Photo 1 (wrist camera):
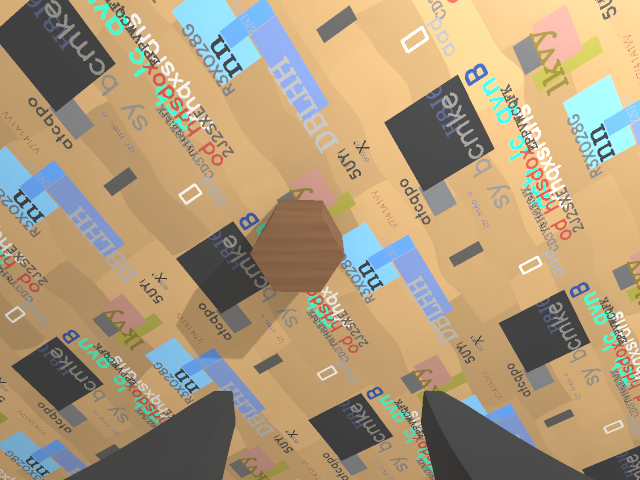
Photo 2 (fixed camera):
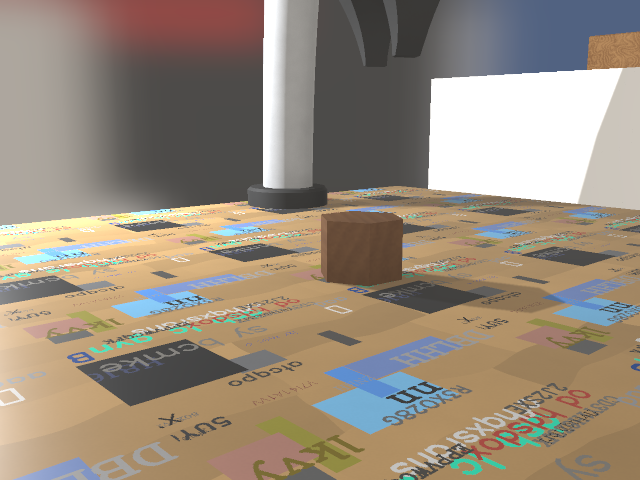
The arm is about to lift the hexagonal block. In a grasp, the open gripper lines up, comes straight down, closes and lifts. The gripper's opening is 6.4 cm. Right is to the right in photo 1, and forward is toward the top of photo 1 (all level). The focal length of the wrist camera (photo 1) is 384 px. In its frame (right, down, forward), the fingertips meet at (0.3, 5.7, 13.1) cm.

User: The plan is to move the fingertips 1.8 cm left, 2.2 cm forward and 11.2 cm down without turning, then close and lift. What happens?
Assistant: It's held firmly, and lifts cleanly.

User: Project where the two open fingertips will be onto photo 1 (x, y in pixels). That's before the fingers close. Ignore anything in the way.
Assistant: (244, 240) and (351, 239)

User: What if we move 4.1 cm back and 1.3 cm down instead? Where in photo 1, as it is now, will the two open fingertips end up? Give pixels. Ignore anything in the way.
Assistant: (248, 464) and (406, 464)

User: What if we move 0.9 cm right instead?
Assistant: (261, 406) and (450, 407)

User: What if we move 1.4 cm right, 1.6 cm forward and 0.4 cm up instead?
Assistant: (270, 375) and (473, 375)

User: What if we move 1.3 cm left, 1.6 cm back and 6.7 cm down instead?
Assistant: (240, 336) and (363, 336)

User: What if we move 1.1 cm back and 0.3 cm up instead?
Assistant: (234, 438) and (421, 438)

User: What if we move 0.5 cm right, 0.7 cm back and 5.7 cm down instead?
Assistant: (272, 333) and (404, 333)

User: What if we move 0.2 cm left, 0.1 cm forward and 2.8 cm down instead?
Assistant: (244, 354) and (400, 354)
